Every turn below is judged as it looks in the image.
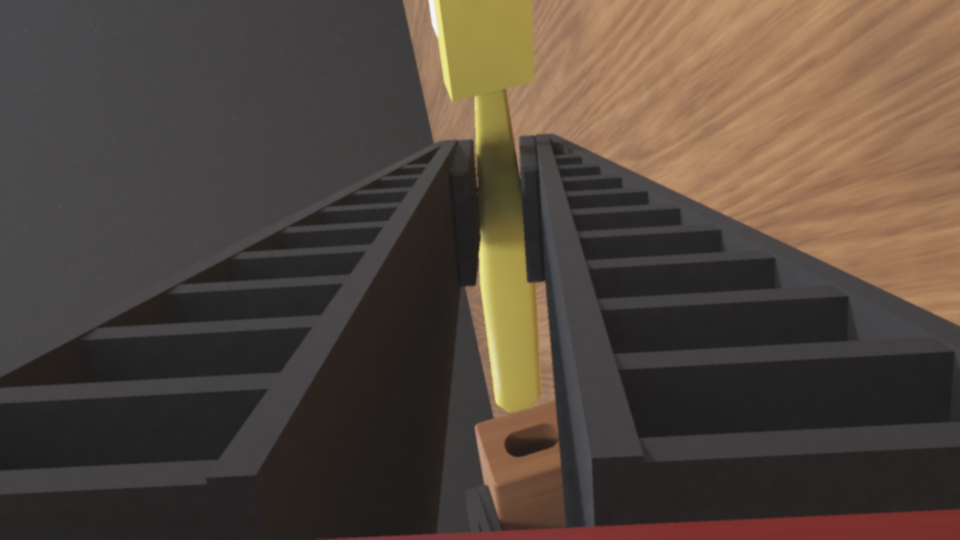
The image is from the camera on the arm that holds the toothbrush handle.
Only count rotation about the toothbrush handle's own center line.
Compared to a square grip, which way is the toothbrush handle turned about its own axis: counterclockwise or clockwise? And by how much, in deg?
Counterclockwise, 15°
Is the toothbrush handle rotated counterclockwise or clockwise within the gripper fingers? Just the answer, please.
Counterclockwise
